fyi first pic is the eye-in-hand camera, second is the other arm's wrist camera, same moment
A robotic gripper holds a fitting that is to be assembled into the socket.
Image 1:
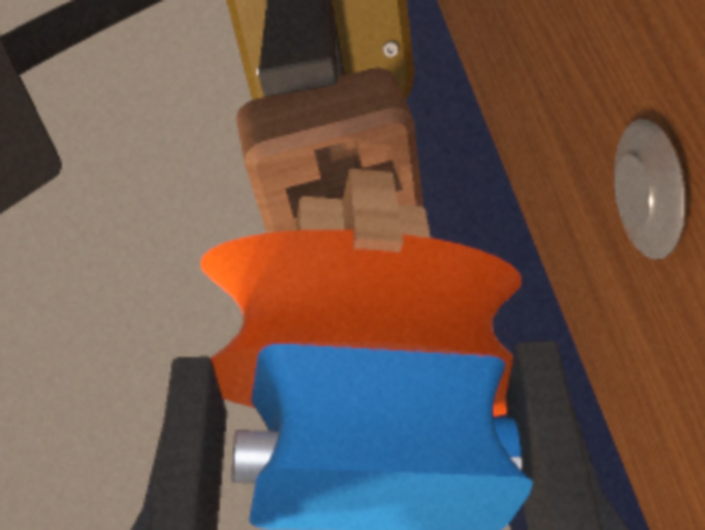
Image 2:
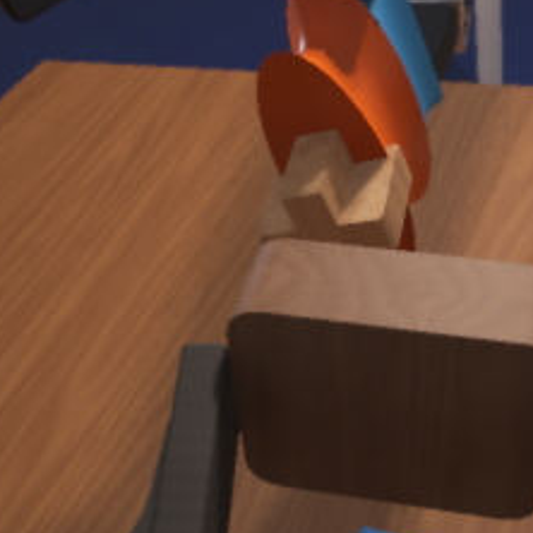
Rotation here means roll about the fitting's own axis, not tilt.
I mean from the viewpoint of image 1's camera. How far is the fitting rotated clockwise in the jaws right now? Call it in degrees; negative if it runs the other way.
12.4
